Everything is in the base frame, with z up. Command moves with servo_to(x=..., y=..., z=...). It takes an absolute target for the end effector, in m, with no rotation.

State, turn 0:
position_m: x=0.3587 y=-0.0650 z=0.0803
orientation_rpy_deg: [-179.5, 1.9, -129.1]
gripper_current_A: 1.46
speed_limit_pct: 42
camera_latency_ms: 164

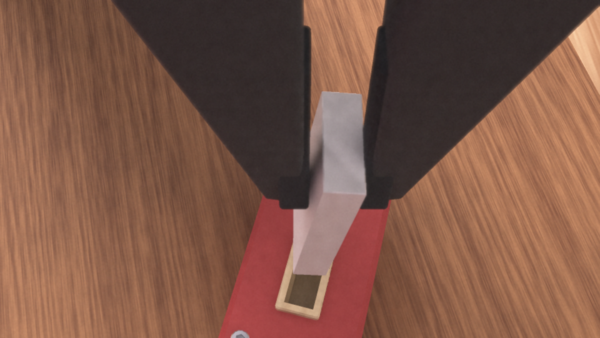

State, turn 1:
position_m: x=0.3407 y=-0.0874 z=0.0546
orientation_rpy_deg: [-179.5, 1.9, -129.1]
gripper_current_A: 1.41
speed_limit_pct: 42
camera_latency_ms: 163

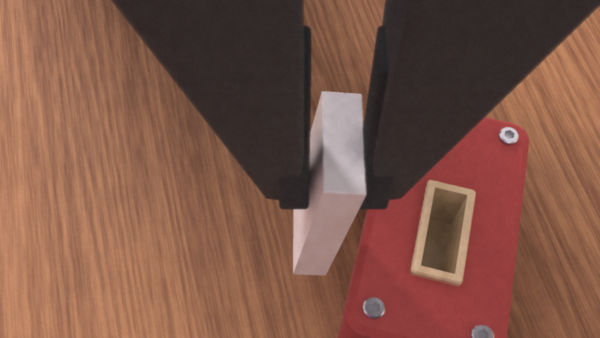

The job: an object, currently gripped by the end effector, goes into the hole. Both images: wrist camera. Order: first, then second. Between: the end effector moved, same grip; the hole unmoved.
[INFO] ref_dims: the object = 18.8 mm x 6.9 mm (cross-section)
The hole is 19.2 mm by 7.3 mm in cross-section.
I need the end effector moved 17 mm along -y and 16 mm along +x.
servo_to(x=0.3567, y=-0.1044, z=0.0546)
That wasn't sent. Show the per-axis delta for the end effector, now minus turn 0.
x=-0.0180 y=-0.0224 z=-0.0257
